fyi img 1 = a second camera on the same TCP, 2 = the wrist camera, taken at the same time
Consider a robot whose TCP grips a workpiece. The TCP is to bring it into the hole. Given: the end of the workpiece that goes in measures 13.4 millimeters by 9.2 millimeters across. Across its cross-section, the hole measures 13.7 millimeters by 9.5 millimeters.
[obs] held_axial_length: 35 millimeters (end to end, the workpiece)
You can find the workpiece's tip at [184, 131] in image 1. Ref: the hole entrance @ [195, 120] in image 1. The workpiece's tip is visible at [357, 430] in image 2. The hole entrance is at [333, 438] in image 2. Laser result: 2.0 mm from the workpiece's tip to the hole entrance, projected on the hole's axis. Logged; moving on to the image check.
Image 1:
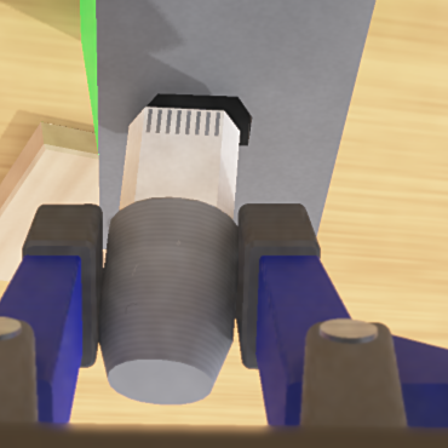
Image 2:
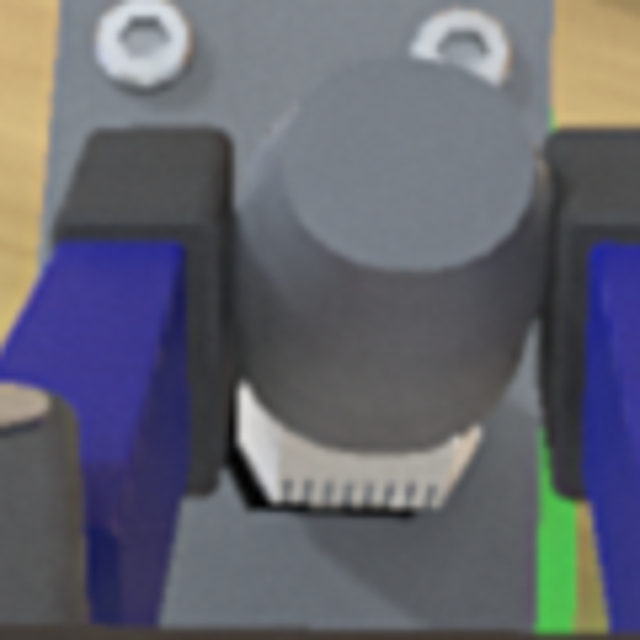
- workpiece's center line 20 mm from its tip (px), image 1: [170, 270]
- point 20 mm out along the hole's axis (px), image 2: [340, 301]
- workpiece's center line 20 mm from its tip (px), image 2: [383, 289]
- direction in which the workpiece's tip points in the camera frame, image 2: [0.01, 0.32, 0.95]
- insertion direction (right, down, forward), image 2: [0.05, 0.32, 0.95]
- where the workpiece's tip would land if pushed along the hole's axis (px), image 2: [356, 442]
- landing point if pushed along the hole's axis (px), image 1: [184, 118]

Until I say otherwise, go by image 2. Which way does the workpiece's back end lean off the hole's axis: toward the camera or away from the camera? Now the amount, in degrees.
0°

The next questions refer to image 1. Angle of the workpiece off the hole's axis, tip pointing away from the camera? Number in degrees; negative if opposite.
0
